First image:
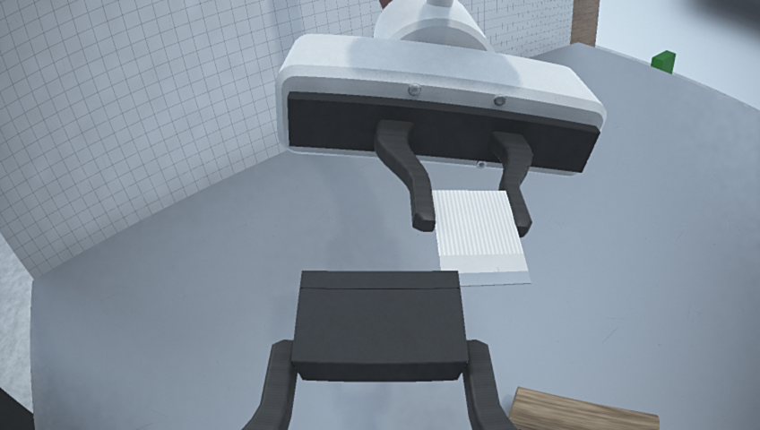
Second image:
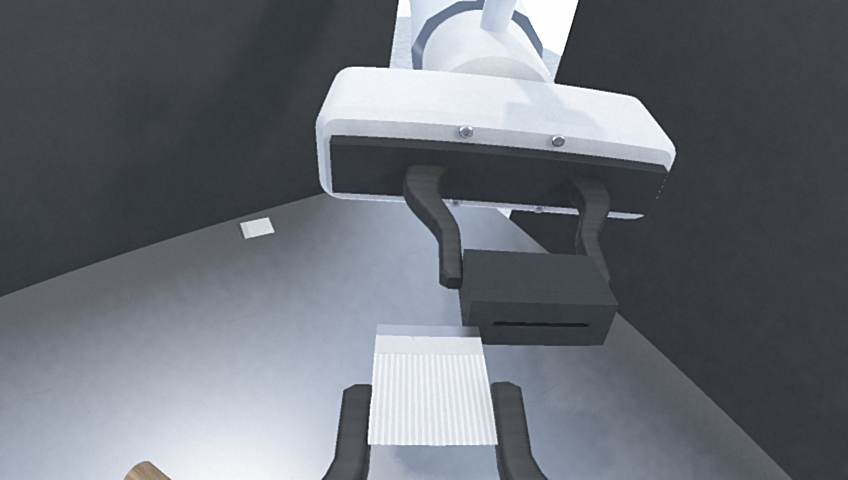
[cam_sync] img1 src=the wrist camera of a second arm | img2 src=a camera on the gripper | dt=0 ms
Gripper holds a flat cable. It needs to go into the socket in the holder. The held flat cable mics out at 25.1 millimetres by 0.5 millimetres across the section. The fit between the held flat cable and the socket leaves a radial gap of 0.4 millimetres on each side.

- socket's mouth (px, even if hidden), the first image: [379, 285]
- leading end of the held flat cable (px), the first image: [488, 285]
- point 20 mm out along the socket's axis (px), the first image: [379, 225]
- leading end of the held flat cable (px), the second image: [428, 326]
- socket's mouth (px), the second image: [542, 325]
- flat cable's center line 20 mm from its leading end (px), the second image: [431, 387]
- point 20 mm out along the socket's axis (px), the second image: [561, 383]
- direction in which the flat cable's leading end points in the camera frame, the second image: [-0.03, -0.51, 0.86]
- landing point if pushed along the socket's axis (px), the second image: [428, 325]
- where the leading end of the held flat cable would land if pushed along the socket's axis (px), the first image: [488, 286]
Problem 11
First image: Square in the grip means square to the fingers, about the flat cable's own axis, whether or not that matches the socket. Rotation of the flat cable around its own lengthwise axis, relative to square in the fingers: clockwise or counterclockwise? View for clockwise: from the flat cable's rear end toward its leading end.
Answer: clockwise
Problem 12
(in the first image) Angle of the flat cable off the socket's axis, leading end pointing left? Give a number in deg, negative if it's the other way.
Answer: -1
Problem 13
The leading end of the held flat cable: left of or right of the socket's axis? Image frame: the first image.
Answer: right
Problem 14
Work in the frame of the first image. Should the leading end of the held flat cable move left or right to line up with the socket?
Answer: left
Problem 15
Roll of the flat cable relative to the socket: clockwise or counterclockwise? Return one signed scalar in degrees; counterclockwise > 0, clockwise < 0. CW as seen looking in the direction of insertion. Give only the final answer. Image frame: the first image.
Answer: 1
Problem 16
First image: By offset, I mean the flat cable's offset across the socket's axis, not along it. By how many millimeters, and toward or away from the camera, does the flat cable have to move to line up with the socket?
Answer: 5.9 mm toward the camera.
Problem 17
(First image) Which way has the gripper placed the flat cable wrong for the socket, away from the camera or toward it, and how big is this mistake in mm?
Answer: Away from the camera, 5.9 mm.
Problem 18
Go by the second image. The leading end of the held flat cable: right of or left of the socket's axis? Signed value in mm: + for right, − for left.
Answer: -28.4
